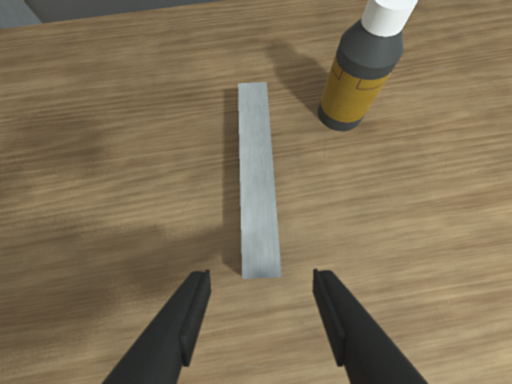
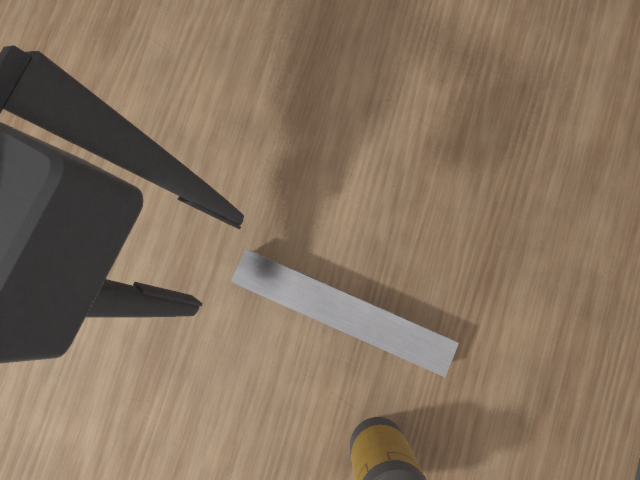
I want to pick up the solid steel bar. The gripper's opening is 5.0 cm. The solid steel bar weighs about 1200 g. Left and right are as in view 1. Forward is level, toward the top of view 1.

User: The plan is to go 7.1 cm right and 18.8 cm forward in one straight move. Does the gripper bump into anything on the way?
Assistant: Yes
